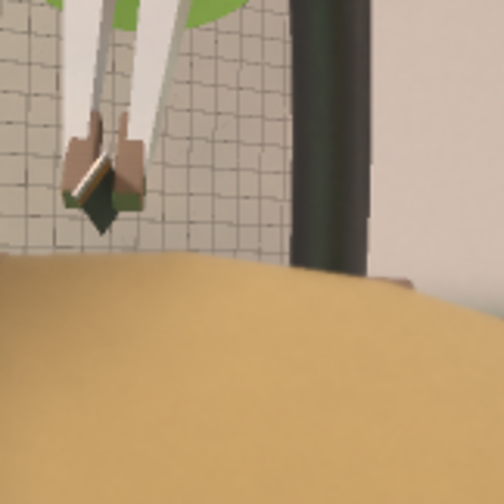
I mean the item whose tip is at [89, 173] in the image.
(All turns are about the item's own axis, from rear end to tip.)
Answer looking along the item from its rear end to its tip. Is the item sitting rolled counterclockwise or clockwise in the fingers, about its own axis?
Counterclockwise

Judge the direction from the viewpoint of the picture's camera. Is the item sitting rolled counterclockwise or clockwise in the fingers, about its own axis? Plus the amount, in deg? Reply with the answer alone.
Clockwise, 32 degrees

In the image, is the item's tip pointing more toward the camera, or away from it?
Toward

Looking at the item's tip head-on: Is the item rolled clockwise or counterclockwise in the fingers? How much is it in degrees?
Clockwise, 32 degrees

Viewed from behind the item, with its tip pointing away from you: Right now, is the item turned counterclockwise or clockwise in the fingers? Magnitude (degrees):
Counterclockwise, 32 degrees
